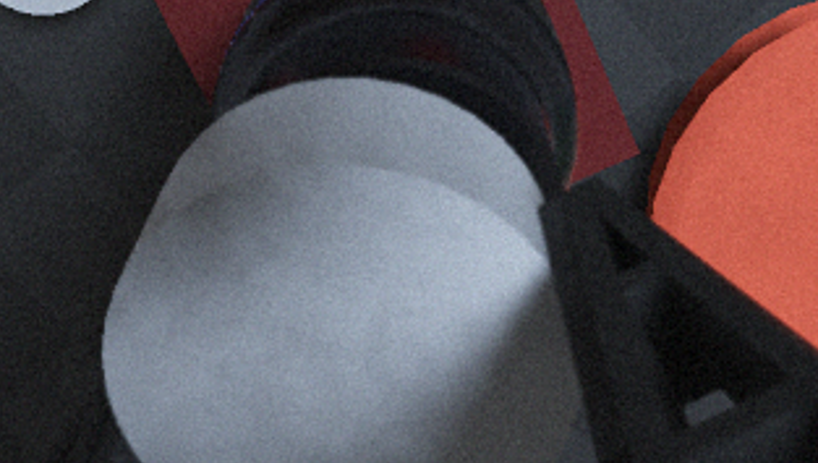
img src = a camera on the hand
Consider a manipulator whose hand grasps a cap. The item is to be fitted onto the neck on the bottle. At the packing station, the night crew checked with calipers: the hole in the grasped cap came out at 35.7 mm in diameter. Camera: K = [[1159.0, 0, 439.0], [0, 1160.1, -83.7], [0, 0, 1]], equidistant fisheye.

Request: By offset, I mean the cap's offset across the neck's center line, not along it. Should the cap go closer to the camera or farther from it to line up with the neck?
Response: Closer
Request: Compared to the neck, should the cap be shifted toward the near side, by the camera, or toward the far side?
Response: Toward the near side, 1.3 mm.
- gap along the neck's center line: 7.6 mm
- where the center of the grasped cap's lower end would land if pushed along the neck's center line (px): [355, 231]
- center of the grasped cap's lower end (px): [352, 268]
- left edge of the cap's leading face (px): [151, 251]
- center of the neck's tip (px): [392, 222]
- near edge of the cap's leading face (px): [362, 77]
